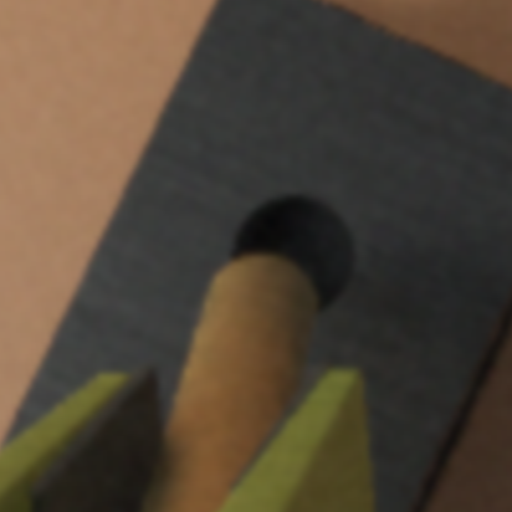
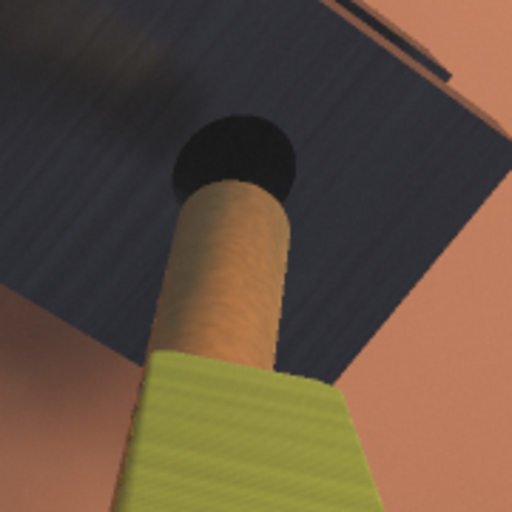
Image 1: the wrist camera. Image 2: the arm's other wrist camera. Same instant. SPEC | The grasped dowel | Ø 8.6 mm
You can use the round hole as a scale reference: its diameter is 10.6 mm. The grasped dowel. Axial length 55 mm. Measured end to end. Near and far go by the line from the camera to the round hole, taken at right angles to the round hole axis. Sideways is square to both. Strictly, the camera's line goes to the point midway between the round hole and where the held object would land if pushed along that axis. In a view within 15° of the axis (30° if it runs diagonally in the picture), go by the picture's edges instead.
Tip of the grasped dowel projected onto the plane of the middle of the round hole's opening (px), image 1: (291, 297)
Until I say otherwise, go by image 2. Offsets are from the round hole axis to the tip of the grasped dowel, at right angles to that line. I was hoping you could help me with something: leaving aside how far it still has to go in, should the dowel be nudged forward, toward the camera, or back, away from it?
back
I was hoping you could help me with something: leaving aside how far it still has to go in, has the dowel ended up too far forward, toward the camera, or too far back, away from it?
forward
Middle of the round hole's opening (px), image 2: (234, 173)
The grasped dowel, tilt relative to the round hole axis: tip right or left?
Right
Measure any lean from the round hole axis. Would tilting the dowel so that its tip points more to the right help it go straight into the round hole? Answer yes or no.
no
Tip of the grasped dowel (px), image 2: (233, 231)
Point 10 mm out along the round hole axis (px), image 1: (267, 261)
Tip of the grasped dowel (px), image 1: (262, 305)
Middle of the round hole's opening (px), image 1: (293, 256)
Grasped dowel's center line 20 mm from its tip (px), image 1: (234, 416)
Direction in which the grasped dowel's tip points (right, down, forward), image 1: [-0.13, -0.29, 0.95]
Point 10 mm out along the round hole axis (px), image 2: (270, 230)
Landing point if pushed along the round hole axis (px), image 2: (195, 167)
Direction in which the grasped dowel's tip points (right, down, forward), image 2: [0.09, -0.35, 0.93]
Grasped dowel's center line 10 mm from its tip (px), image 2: (220, 300)
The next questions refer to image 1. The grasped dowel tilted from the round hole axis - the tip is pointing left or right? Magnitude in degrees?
6.6° left
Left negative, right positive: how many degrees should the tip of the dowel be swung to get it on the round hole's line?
6.6°
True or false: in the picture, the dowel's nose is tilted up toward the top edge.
True
